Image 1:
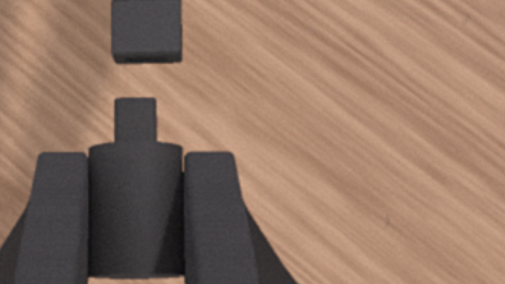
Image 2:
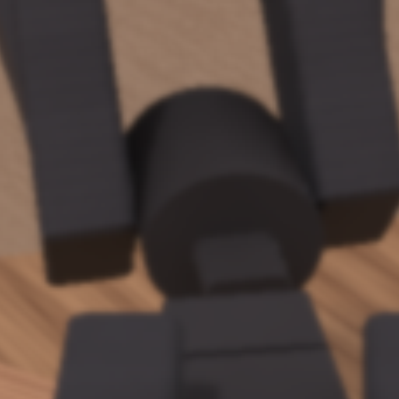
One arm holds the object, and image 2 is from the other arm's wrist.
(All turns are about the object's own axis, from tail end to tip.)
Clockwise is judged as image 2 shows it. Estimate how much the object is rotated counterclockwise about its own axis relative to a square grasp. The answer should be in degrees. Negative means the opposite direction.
-2.7
